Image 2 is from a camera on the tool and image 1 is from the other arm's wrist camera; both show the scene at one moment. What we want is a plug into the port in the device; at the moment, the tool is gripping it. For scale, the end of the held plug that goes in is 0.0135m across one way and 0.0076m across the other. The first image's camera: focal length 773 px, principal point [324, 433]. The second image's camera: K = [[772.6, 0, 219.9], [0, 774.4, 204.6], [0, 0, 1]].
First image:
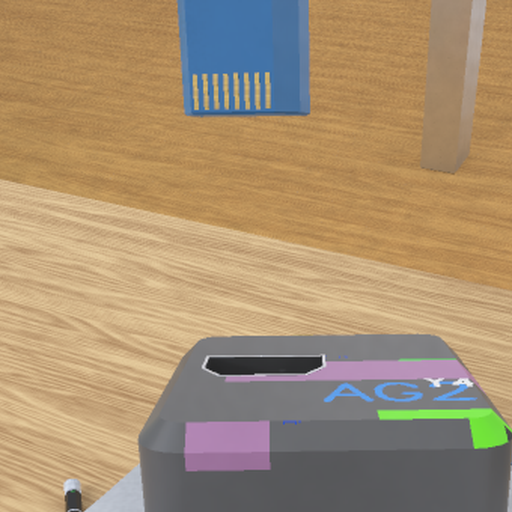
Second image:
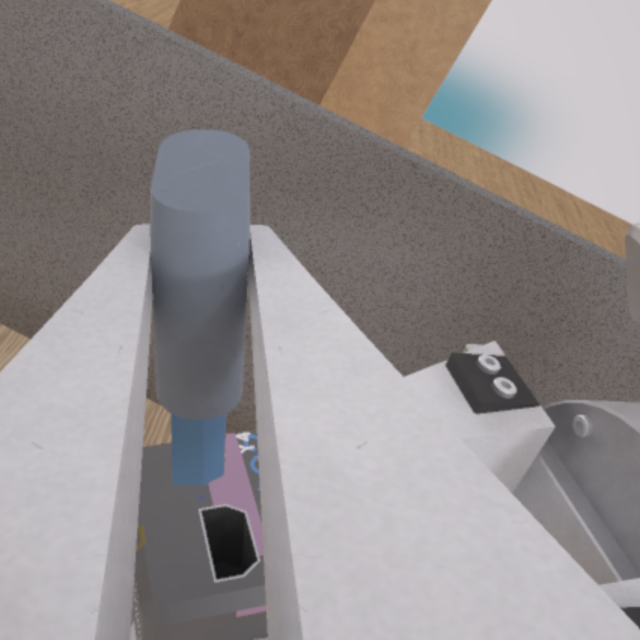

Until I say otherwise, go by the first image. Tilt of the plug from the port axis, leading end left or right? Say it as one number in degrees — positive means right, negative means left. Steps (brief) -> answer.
Leading end at [243, 115]
10 mm back along its center line: [239, 14]
If it were straight, that would be at [239, 14]
The difference has a component of 0.0 px right
At about 9.35 px/mm, that's 0.0 / 9.35 = 0.0 mm
Its rear end leans asin(0.0 / 10) = 0° that way
Answer: 0
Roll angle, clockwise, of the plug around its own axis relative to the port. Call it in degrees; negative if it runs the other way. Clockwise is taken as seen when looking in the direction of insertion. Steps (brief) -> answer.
Across its leading end, its midline runs from [187, 116] to [301, 114]
Matched to the port, that would run from [183, 115] to [303, 115]
So it's rolled about 14° clockwise
Answer: 14
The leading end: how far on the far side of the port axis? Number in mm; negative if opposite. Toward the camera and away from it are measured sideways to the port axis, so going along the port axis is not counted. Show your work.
The first image: leading end at [243, 115], port at [264, 365]
The second image: leading end at [200, 449], port at [229, 539]
Let g be the gap along the axis, d the offset away from the first image's camera, and s the offset to the right in the first image
s ≈ -1.3 mm
In the first image it looks 28.0 mm out along the axis: 0.96 g + 0.27 d = 28.0
In the second image it looks -5.1 mm across the axis (right is positive): -0.95 d - 0.32 s = -5.1
Solving: g = 27.5 mm, d = 5.8 mm
Answer: 5.8
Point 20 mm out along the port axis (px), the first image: [258, 187]
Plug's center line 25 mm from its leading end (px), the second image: [201, 329]
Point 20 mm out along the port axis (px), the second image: [232, 466]
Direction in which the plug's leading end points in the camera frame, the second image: [-0.02, 0.84, 0.55]
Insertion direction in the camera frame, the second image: [-0.02, 0.84, 0.55]
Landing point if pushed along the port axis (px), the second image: [199, 554]
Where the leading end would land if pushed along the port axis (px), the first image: [253, 353]
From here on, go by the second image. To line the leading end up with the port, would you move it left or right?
Right
